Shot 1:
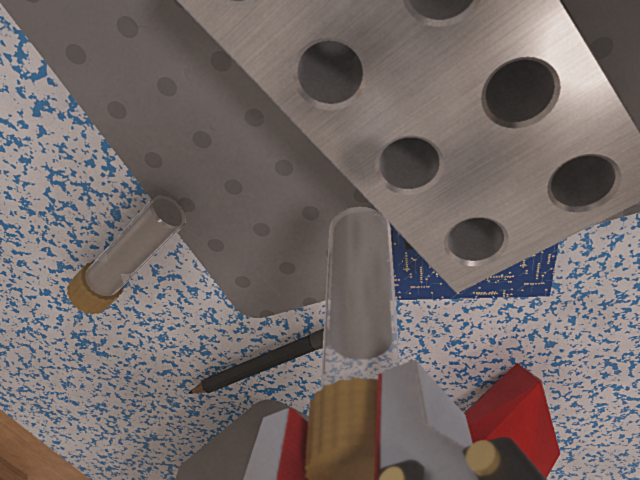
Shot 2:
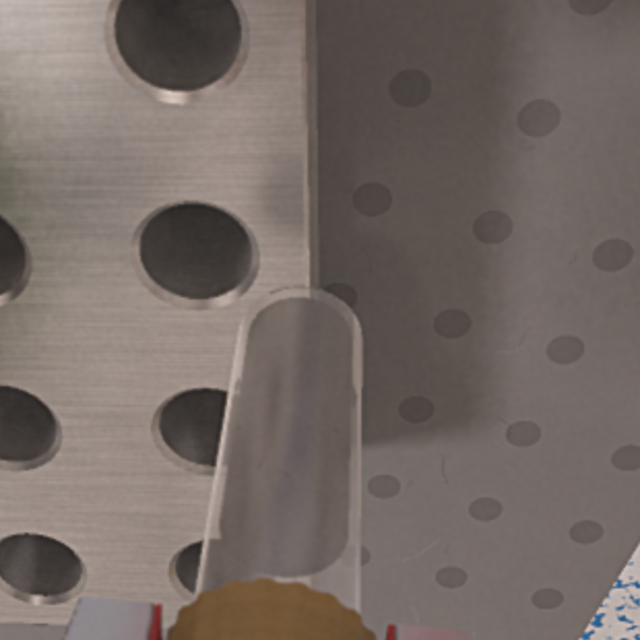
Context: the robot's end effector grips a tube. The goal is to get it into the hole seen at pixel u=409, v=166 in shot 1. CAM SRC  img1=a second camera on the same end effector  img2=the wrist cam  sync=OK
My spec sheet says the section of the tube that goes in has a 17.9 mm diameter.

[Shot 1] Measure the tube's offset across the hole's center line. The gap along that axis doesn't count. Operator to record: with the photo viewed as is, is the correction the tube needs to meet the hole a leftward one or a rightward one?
Rightward
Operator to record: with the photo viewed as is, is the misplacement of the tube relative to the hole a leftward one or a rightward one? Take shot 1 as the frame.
Leftward
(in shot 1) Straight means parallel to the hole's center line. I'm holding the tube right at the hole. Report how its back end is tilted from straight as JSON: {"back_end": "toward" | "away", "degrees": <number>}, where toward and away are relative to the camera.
{"back_end": "away", "degrees": 2}
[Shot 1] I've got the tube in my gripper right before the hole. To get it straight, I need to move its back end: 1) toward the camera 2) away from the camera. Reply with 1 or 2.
1
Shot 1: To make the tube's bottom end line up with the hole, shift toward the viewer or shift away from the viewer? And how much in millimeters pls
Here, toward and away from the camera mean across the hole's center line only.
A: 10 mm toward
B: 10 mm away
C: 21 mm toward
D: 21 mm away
A
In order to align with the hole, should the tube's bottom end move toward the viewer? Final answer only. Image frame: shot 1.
Yes
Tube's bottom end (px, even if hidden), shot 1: (359, 228)
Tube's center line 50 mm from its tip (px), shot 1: (360, 368)
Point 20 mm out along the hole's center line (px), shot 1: (411, 203)
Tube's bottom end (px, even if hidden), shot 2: (300, 334)
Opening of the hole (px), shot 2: (194, 257)
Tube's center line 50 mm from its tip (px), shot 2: (278, 582)
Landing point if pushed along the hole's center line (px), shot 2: (304, 263)
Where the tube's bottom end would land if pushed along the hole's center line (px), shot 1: (362, 192)
